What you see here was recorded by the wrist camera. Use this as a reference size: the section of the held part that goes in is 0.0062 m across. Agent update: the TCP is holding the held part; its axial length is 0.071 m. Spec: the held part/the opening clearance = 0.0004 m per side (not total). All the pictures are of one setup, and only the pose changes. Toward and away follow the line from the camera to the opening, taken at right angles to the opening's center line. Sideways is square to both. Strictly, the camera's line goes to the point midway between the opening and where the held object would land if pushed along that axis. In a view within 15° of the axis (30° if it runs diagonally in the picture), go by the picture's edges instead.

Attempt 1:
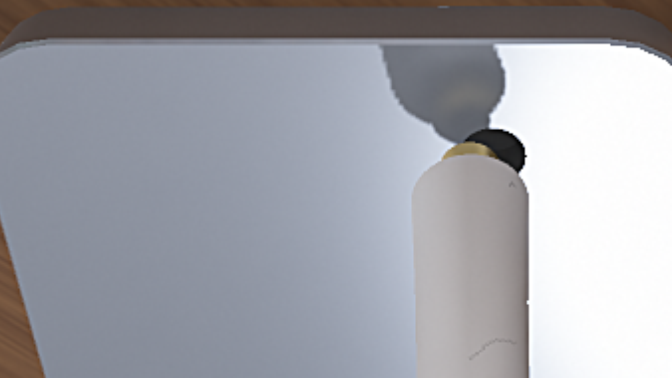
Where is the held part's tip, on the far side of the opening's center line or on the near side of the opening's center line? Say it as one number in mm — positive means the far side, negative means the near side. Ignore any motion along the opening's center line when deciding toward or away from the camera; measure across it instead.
-1.3

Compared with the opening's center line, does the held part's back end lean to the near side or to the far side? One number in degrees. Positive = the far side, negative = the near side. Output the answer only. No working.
0

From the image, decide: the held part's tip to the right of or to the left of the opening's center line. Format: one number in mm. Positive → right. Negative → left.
-2.4

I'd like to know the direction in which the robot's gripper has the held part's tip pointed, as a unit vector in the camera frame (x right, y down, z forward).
[-0.01, -0.51, 0.86]

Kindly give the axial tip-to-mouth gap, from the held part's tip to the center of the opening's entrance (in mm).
3.8 mm

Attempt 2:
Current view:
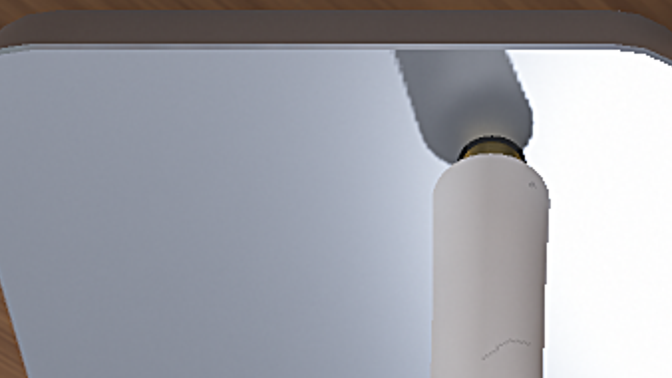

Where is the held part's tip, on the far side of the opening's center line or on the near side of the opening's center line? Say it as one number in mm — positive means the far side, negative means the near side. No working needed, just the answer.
0.0

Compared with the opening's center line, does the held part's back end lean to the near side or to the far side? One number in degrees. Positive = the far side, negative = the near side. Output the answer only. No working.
0

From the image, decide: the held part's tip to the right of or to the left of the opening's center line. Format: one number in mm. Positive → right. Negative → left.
0.0

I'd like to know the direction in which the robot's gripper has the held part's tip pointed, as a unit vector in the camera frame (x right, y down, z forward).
[0.03, -0.51, 0.86]

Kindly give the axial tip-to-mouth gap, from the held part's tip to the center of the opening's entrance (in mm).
0.2 mm

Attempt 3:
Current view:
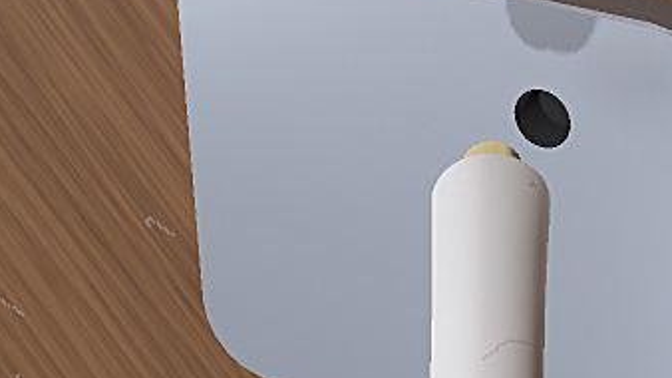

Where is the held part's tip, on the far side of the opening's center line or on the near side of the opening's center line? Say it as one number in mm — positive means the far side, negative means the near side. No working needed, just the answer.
-1.3

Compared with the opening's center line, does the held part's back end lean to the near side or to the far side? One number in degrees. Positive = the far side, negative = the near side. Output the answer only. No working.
-15

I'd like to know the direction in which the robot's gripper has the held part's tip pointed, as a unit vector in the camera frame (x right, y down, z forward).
[0.03, -0.51, 0.86]

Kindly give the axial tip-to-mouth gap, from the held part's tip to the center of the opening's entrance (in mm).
13.6 mm

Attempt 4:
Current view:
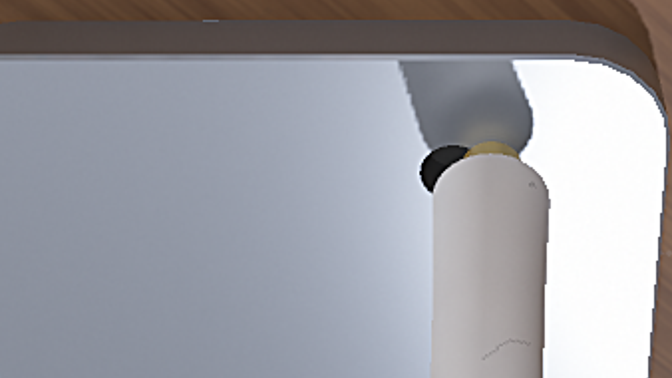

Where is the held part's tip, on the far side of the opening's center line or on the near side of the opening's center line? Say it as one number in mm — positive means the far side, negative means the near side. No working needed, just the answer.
-1.4

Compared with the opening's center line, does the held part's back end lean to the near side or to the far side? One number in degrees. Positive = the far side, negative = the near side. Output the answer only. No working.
0

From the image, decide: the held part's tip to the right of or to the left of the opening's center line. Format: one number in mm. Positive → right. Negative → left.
3.8

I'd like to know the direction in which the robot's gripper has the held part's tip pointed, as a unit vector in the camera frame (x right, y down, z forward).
[0.03, -0.51, 0.86]

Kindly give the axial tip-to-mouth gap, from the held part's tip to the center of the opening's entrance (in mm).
0.1 mm
